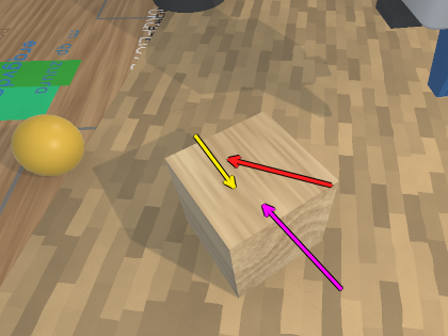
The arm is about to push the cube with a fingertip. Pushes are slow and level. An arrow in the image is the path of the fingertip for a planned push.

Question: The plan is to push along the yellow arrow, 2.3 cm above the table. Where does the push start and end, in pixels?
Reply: From [195, 136] to [233, 186]

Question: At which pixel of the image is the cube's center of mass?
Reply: [251, 203]

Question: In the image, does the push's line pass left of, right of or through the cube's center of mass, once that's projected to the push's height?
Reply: Through it

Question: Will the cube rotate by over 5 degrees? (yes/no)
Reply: no
